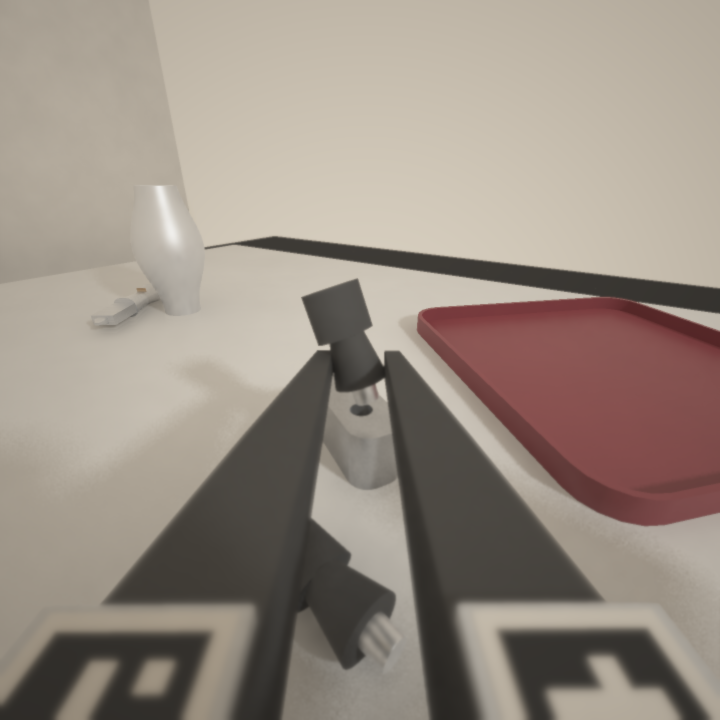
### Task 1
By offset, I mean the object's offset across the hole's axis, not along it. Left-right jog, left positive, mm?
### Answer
2.1 mm
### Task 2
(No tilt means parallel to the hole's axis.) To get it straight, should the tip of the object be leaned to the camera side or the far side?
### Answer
Lean it 12° to the far side.
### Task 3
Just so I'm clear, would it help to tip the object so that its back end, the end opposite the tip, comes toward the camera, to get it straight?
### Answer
Yes
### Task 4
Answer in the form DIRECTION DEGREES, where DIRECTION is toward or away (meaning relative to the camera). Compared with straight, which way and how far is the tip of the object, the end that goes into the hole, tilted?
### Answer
toward 12
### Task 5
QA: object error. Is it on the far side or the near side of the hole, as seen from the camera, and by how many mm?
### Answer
Near side, 7.9 mm
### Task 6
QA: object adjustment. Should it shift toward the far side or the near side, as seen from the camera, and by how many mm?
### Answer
Far side, 7.9 mm
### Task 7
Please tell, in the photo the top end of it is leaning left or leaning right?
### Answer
left
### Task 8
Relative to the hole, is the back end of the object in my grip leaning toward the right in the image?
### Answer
No
